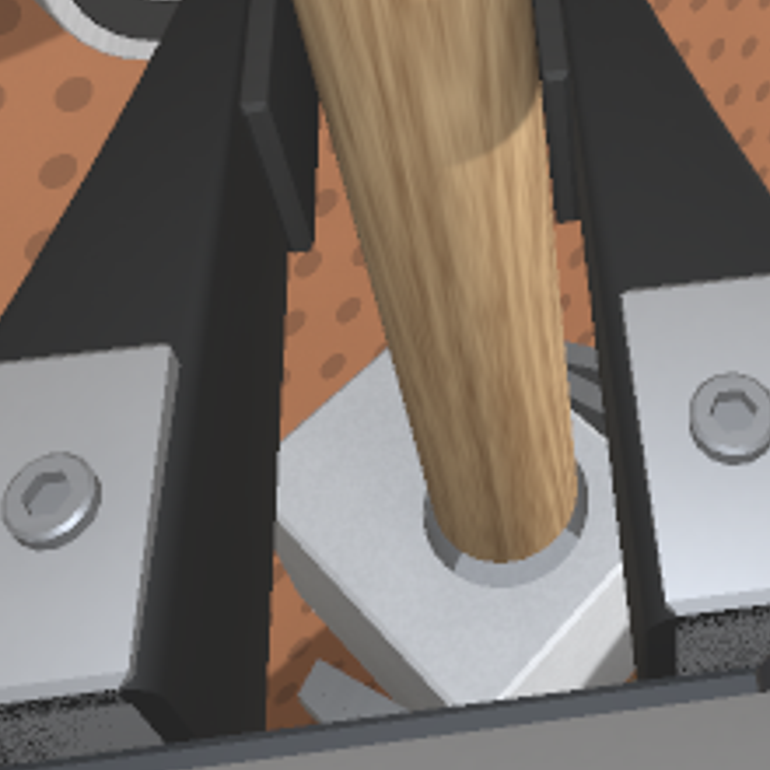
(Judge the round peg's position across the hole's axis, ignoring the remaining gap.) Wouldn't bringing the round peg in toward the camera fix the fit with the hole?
Yes
